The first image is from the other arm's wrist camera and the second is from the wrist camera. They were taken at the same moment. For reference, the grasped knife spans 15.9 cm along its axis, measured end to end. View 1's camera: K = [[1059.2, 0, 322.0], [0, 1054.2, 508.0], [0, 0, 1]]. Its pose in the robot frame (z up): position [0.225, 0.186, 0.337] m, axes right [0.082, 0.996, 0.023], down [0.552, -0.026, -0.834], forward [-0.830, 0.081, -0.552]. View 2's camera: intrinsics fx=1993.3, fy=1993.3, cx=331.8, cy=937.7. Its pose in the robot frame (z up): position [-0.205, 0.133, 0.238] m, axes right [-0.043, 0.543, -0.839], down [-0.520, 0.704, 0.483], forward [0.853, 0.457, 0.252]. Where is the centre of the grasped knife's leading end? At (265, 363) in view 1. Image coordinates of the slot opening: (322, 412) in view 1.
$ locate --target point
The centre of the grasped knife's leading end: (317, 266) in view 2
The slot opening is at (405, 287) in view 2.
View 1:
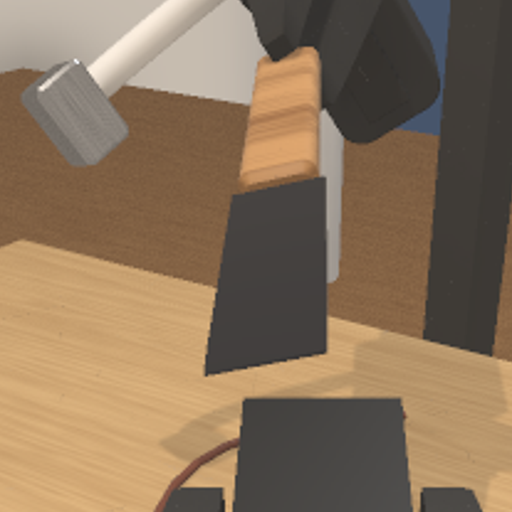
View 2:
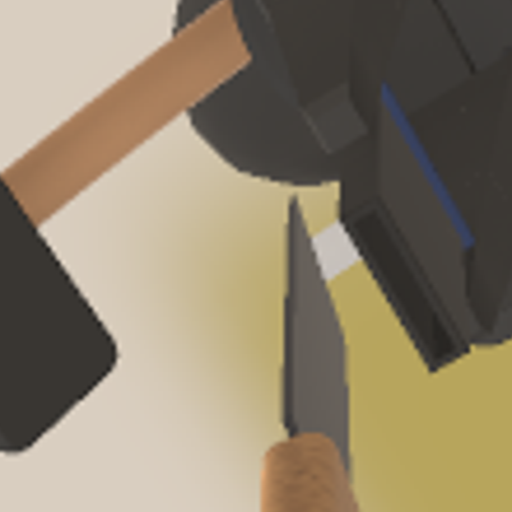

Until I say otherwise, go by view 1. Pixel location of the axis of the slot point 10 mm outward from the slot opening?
(322, 377)
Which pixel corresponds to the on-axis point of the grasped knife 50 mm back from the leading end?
(275, 230)
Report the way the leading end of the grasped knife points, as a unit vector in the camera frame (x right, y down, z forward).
[0.00, 0.63, -0.78]
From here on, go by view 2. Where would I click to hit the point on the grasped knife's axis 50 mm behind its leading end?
(318, 418)
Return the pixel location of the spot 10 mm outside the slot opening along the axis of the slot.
(406, 316)
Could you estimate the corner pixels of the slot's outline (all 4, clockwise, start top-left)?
(352, 223), (374, 209), (456, 349), (434, 361)
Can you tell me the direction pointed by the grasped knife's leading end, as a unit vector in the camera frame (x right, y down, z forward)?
[-0.01, -0.62, 0.79]
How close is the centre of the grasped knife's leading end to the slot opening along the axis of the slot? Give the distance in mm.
1.5 mm
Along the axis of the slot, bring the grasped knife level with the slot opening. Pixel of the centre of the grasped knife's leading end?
(318, 262)
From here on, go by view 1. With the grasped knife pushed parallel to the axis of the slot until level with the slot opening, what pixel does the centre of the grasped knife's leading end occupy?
(264, 368)
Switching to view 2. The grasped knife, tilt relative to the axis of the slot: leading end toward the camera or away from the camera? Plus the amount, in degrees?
away, 1.1 degrees
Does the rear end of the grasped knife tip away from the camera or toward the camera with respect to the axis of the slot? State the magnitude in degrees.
toward, 1.1 degrees
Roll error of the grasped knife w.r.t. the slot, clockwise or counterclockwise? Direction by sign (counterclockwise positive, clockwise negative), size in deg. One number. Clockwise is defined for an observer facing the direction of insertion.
-12.3
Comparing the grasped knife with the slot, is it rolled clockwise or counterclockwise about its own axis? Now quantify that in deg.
clockwise, 12.3 degrees
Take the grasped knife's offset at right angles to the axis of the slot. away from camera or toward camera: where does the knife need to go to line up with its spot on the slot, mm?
away from camera, 3.2 mm
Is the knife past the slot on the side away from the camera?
No
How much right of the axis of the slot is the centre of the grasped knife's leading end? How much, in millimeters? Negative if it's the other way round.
-12.0
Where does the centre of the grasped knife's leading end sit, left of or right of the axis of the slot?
left
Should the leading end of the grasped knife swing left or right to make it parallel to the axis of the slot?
right
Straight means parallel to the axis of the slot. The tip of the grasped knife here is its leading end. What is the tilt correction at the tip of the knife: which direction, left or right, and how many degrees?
Right, 1.6°
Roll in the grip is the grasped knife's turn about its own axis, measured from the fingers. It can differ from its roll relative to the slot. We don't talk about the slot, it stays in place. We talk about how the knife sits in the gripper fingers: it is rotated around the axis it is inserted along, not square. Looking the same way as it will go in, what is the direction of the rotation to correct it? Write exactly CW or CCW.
CW
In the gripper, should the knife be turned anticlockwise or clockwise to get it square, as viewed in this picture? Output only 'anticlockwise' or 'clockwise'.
clockwise
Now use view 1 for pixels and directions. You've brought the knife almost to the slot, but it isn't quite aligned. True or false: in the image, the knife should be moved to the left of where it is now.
False
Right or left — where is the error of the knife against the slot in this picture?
Left
